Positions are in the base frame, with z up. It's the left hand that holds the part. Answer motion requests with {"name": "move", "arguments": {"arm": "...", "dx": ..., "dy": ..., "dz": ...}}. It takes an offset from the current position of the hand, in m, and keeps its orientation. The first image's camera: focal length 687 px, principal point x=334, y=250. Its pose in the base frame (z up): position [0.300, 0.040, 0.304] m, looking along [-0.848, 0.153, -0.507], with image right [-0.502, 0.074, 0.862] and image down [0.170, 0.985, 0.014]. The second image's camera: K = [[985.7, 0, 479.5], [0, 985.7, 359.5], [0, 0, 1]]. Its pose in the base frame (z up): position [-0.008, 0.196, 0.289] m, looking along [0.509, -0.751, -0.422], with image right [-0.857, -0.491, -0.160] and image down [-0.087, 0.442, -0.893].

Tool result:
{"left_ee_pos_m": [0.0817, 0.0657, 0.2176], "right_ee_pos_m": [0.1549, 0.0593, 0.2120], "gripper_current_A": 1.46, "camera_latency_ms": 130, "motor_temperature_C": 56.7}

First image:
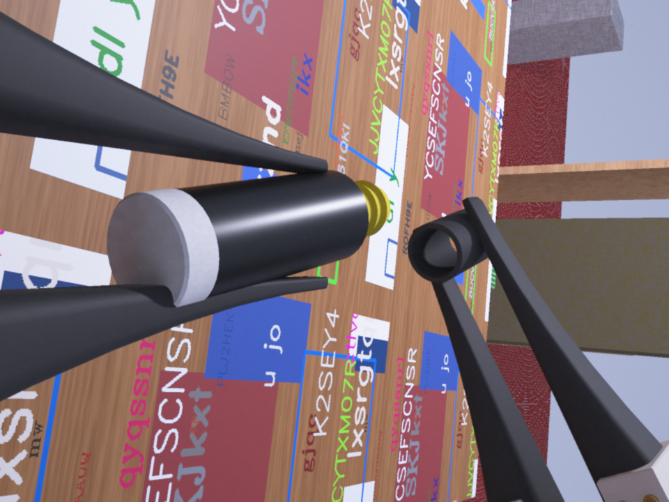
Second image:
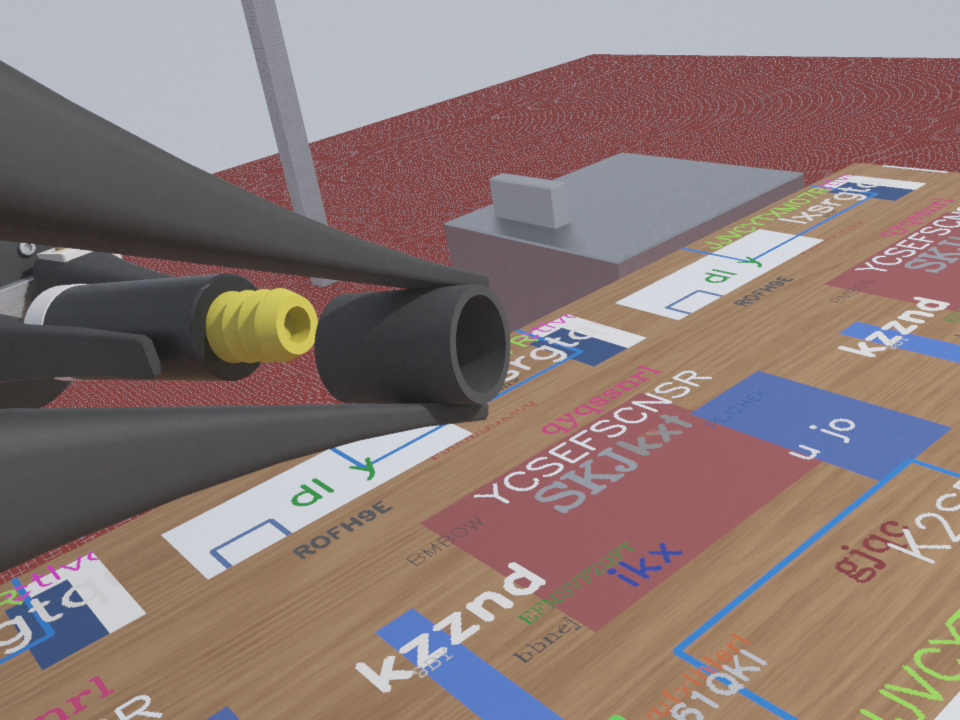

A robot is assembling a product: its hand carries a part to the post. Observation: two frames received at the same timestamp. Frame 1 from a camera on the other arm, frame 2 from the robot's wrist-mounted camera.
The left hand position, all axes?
[0.0817, 0.0657, 0.2176]

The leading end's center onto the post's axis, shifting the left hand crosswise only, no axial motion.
{"name": "move", "arguments": {"arm": "left", "dx": -0.0003, "dy": -0.0183, "dz": -0.0029}}
